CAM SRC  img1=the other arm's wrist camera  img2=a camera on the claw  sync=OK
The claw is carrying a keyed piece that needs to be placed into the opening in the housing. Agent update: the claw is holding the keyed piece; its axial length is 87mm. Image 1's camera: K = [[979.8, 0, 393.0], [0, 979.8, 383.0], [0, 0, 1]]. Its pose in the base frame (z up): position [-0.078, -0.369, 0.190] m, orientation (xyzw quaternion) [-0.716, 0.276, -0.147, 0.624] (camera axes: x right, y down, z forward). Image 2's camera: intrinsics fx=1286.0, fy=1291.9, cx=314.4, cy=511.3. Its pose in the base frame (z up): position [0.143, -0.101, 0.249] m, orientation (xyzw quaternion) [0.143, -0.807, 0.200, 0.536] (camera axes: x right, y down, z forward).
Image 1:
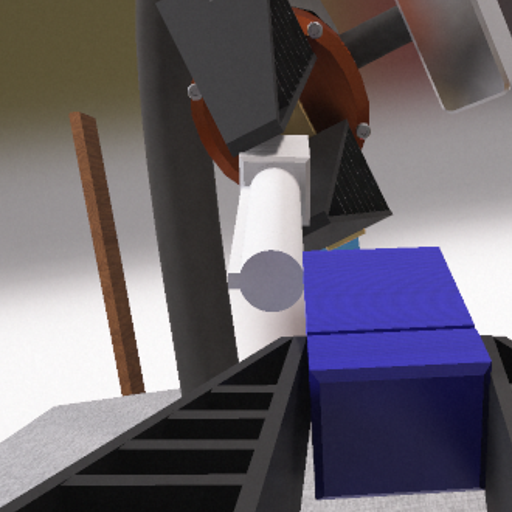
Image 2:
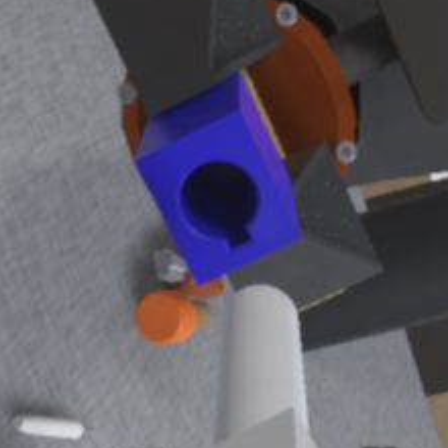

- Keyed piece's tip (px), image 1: (272, 281)
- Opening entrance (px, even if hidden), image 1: (371, 302)
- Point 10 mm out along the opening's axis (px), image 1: (366, 280)
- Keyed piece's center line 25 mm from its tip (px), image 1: (273, 238)
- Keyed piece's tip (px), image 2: (259, 321)
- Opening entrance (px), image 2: (218, 200)
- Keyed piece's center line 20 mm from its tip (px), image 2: (260, 367)
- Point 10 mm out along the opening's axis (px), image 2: (217, 216)
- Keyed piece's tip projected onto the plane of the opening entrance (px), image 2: (258, 295)
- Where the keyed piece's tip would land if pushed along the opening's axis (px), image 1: (271, 311)
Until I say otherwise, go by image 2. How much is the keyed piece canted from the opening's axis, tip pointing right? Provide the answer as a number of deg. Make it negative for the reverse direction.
0.7
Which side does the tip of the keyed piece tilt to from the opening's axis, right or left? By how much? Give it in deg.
0.7° right
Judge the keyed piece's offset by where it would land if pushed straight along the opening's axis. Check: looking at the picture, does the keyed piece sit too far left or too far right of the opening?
Too far right
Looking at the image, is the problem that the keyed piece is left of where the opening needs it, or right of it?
It's right of it.
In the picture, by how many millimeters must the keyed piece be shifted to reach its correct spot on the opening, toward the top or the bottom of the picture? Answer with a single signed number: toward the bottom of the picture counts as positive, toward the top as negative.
-15.0 mm
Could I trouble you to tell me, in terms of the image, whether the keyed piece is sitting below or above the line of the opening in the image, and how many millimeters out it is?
Below, 15.0 mm
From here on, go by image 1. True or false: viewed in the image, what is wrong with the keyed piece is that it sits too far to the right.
False
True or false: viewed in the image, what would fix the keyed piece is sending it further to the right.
True
